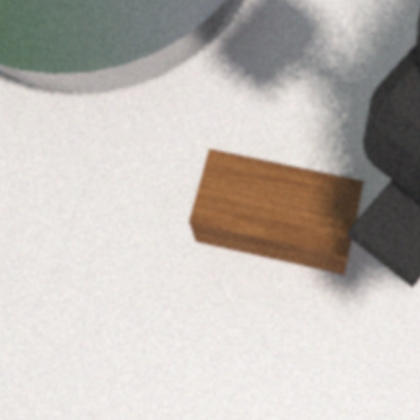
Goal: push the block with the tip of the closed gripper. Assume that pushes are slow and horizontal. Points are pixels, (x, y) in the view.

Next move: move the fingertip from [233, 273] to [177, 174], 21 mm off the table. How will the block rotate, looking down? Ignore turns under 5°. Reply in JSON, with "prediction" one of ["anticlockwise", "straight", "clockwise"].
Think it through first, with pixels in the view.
In the view, it goes mostly up.
The center of mass is at [277, 212]. Projected to the push's height, it's at [277, 207].
The push's line passes left of the center of mass.
Pushing up, left of the center of mass, turns it clockwise.
Answer: {"prediction": "clockwise"}
